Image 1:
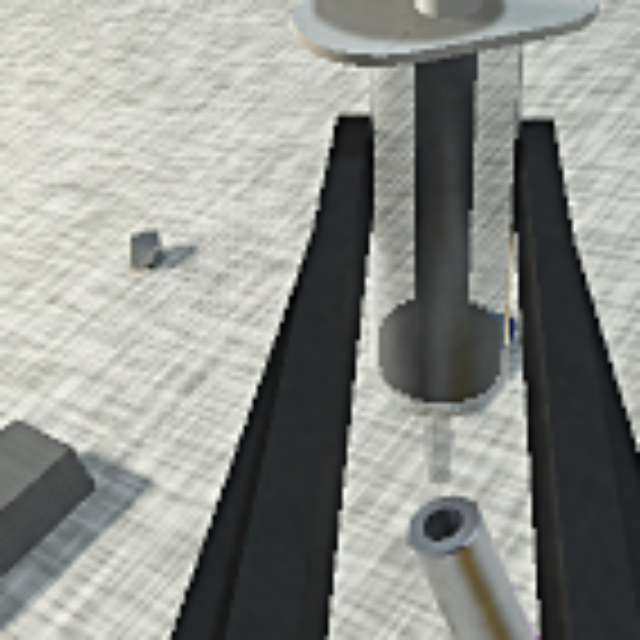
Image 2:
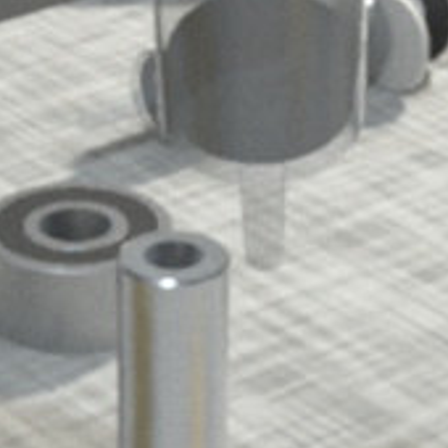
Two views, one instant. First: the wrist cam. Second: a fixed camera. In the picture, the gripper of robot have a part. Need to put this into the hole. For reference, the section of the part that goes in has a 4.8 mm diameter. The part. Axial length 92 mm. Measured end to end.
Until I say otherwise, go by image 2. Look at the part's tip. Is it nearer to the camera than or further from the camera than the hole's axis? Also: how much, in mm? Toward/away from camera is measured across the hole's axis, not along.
Nearer, 1.5 mm
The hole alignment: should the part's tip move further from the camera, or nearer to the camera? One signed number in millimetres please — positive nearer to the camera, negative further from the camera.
-1.5
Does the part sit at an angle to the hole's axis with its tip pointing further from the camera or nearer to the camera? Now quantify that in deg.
Further, 18.8°
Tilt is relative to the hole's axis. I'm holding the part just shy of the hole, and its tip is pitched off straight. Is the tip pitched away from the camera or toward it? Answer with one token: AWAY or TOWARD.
AWAY
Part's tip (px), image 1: (437, 475)
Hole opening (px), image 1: (443, 524)
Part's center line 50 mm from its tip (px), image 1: (443, 193)
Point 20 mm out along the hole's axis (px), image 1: (398, 427)
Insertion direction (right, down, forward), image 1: [0.32, 0.80, 0.50]
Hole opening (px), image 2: (173, 255)
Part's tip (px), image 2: (264, 257)
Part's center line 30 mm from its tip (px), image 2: (260, 27)
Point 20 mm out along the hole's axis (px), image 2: (174, 70)
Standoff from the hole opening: 0.7 mm
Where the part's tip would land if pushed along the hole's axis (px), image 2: (264, 263)
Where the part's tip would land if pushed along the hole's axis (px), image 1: (438, 478)
